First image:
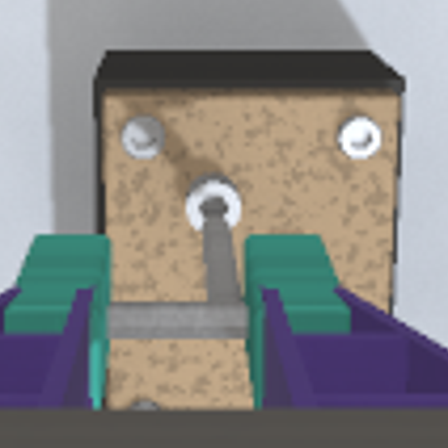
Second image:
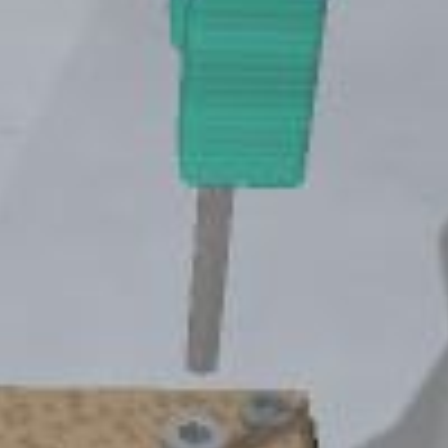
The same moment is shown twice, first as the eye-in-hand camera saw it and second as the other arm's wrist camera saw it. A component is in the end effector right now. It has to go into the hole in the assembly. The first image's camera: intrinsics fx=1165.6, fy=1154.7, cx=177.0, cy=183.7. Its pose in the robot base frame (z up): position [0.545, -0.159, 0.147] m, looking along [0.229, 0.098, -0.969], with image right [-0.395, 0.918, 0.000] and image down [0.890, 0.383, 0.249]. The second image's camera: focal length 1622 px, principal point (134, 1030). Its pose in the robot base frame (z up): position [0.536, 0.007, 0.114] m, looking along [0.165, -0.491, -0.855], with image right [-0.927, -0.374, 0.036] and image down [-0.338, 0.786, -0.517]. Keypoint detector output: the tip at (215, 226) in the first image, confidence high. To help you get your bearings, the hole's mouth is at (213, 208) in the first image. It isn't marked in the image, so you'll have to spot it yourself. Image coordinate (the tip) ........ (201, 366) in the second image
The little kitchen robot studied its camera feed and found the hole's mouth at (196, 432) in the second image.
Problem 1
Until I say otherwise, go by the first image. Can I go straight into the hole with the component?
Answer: Yes. It's lined up and straight, so guide it straight in.
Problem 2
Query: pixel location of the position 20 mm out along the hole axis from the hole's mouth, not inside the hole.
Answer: (218, 253)
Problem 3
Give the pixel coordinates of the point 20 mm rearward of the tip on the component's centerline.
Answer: (221, 276)
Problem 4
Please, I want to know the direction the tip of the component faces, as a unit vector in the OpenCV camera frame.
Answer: [0.00, -0.25, 0.97]
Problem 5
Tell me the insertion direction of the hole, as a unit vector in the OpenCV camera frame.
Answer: [0.00, -0.25, 0.97]
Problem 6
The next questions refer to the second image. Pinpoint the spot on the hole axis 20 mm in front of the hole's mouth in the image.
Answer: (209, 268)
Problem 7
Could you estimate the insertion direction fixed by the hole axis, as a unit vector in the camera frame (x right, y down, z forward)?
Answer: [-0.04, 0.52, 0.86]
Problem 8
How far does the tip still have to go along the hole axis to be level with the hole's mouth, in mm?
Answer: 8.5 mm
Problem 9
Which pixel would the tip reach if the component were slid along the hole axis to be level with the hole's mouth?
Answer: (195, 432)
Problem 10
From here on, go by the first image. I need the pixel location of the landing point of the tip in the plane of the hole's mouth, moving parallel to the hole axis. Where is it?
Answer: (213, 208)
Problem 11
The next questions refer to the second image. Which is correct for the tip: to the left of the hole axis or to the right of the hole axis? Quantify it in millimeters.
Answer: 0.0 mm
